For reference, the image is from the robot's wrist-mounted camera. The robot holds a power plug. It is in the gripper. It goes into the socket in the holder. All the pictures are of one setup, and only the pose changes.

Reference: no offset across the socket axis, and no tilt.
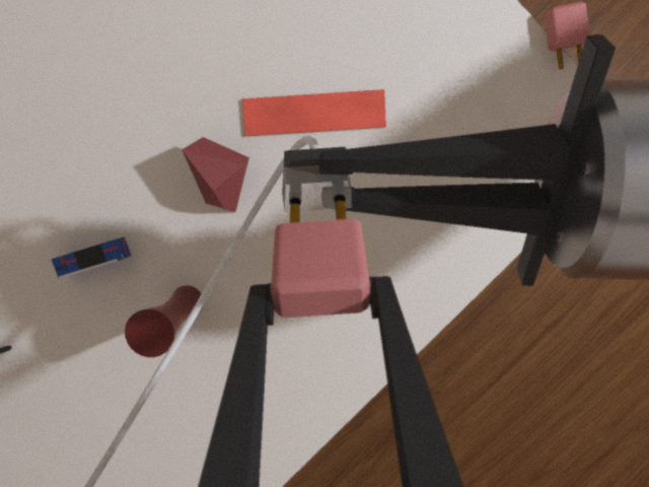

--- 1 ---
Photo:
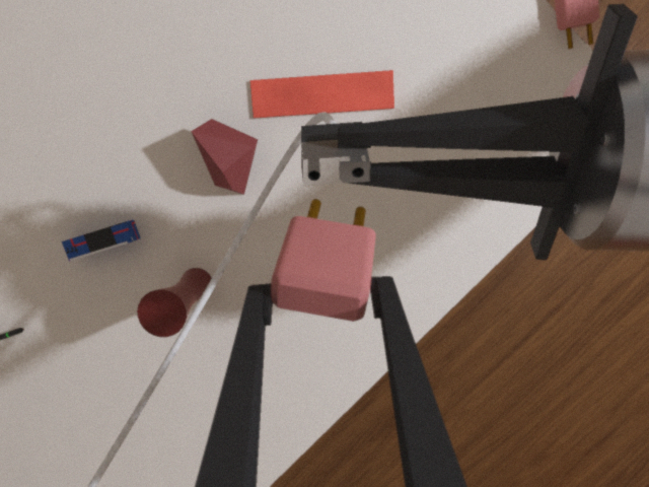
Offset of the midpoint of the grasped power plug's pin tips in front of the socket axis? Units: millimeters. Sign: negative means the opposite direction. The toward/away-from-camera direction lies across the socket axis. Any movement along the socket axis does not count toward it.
-7.0

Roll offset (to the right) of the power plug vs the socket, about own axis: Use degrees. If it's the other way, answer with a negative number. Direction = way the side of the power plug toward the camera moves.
+9
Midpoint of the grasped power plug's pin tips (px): (338, 206)
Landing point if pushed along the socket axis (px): (336, 187)
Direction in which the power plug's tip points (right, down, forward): [0.15, -0.66, 0.74]
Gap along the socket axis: 13.3 mm

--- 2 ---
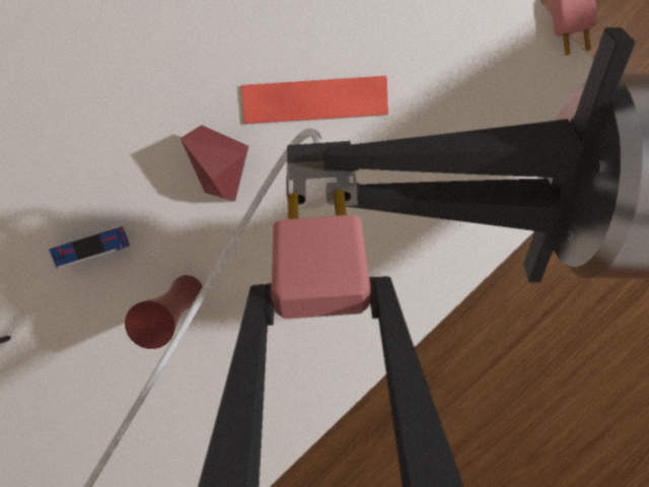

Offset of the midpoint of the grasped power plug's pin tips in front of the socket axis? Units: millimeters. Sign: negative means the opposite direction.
+2.5

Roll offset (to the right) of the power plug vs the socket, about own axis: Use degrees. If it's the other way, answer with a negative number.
0
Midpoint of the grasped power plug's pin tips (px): (315, 194)
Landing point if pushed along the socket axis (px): (315, 193)
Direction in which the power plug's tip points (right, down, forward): [-0.05, -0.76, 0.64]
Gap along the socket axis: 0.4 mm

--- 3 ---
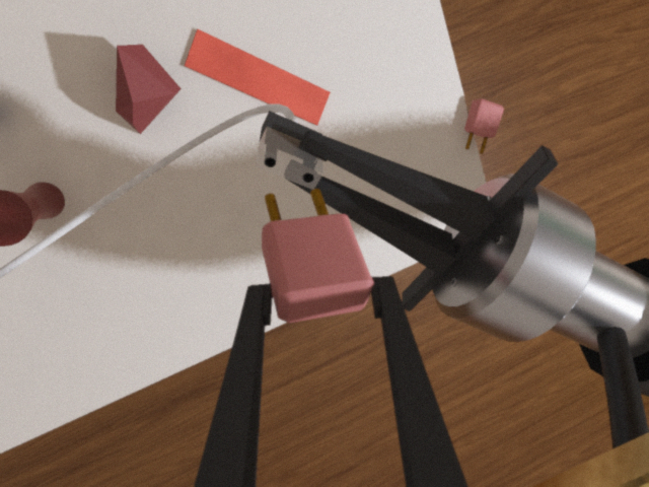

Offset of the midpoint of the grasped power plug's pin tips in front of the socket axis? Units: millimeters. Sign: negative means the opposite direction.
+6.2

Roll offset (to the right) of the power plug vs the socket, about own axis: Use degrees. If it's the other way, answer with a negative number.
-21
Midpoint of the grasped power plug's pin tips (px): (292, 193)
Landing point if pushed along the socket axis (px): (294, 159)
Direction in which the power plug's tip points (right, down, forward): [-0.26, -0.76, 0.59]
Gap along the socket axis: 25.0 mm

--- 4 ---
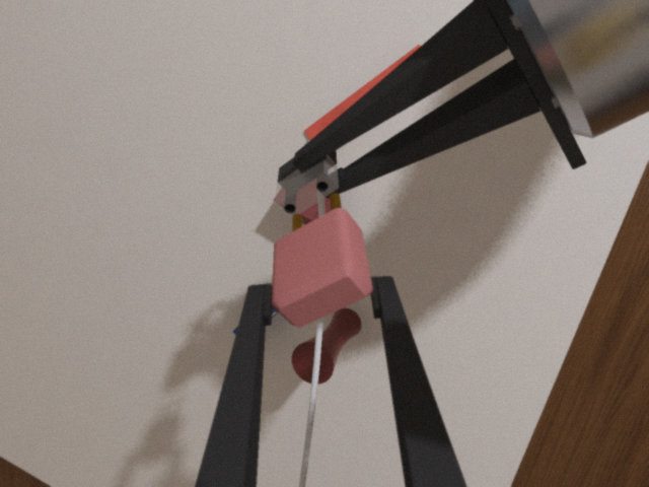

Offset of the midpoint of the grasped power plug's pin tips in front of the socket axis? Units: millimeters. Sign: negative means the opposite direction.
+4.1

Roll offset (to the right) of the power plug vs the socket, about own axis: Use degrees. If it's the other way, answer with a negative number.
+6
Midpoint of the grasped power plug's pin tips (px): (315, 207)
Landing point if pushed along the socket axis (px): (315, 190)
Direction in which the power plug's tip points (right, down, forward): [-0.05, -0.65, 0.76]
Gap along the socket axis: 12.9 mm

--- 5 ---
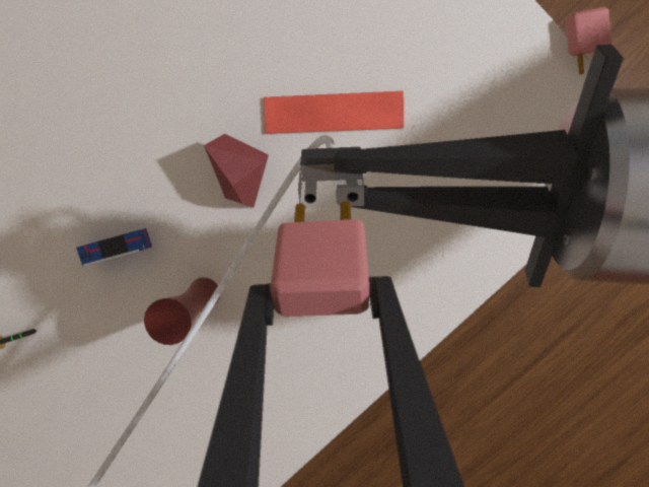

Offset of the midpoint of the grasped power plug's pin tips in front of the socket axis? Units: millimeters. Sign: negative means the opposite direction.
+4.6

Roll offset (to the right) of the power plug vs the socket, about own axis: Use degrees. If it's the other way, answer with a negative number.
-1
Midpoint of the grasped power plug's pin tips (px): (322, 205)
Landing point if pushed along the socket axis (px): (323, 189)
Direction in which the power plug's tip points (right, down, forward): [0.01, -0.67, 0.75]
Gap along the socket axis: 11.7 mm

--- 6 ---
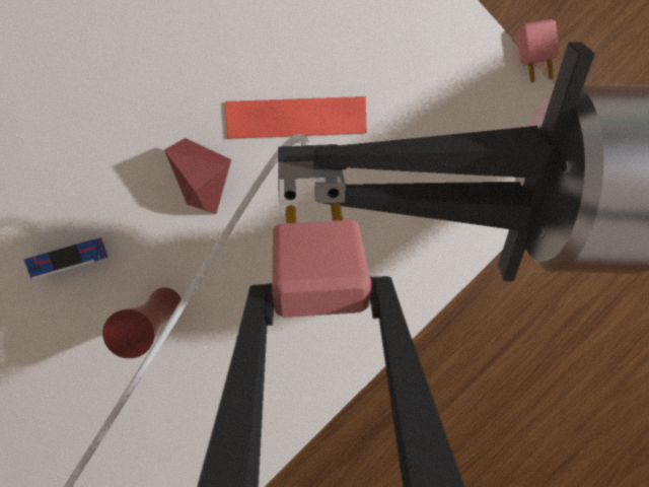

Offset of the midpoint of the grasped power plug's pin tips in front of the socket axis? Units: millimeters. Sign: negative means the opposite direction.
0.0

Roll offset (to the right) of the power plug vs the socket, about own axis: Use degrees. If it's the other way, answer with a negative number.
0
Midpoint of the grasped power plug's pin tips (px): (313, 207)
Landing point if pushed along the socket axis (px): (311, 194)
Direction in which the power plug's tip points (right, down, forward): [-0.08, -0.65, 0.76]
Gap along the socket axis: 9.8 mm

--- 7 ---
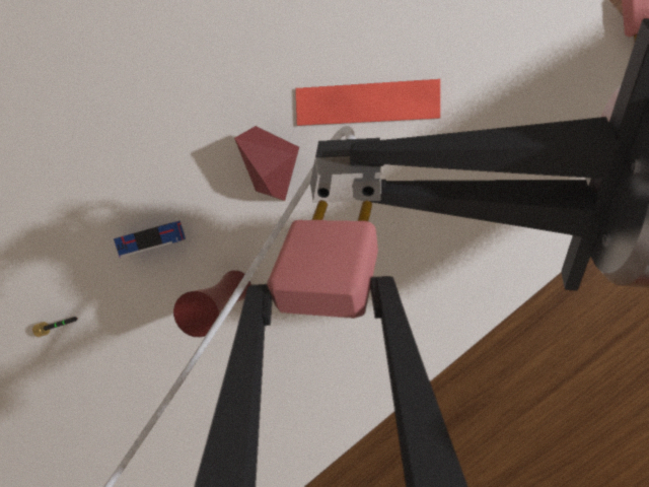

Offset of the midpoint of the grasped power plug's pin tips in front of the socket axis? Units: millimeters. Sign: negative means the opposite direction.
-2.1

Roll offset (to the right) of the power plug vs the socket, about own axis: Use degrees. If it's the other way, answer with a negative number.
-3
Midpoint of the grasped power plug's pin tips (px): (345, 203)
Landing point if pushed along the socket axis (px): (345, 196)
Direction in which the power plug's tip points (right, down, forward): [0.22, -0.68, 0.70]
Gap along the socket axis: 5.2 mm
